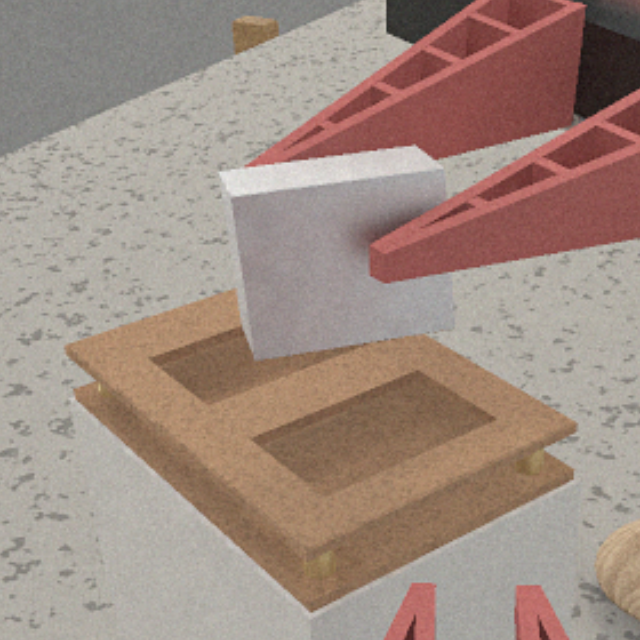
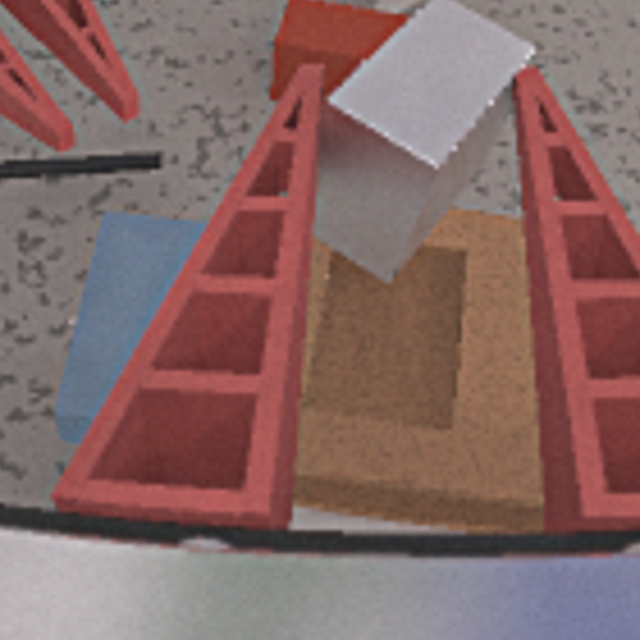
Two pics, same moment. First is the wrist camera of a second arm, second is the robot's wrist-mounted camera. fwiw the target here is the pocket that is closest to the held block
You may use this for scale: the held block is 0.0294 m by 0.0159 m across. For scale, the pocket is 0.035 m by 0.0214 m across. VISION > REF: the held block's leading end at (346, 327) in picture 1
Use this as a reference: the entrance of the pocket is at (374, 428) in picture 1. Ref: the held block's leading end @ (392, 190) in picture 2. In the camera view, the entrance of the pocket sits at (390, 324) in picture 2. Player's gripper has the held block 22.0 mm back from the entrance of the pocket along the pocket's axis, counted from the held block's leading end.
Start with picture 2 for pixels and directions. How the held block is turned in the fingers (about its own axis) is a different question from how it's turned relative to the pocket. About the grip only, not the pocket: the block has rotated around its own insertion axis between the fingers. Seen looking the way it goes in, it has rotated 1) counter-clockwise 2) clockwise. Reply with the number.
2
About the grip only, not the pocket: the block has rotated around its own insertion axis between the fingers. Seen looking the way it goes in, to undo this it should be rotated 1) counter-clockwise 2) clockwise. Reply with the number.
1
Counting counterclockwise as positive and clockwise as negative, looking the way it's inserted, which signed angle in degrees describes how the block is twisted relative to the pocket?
-24°
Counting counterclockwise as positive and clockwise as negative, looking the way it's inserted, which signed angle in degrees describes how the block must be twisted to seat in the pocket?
24°
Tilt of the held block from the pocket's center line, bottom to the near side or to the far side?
far side
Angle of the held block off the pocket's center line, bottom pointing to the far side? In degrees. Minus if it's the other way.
2
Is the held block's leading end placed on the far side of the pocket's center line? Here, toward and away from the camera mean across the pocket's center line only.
yes
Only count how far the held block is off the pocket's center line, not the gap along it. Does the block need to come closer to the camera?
Yes.
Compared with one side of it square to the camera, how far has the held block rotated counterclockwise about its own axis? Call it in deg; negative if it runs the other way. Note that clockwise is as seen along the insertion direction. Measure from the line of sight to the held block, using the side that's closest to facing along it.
-14
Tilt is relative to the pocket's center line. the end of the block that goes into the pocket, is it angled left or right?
left
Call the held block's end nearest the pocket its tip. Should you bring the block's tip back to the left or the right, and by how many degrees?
The right, 8°
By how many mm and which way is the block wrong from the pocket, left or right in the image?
3 mm left
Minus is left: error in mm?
-3 mm
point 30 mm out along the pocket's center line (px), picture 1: (367, 259)
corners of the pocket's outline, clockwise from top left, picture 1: (249, 438), (417, 369), (498, 419), (324, 497)
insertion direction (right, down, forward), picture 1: [0.02, 0.81, 0.59]
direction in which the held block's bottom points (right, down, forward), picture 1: [0.07, 0.88, 0.48]
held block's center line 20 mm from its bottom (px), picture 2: (431, 90)
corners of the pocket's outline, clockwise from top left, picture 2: (336, 230), (467, 250), (453, 431), (302, 407)
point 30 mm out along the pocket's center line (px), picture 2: (417, 187)
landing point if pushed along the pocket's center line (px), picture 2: (375, 288)
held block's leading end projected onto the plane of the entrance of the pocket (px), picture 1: (353, 450)
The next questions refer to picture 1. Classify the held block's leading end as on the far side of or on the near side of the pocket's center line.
near side
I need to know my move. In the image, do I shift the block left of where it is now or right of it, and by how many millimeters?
Right of it, 4 mm
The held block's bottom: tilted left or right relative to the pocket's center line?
right
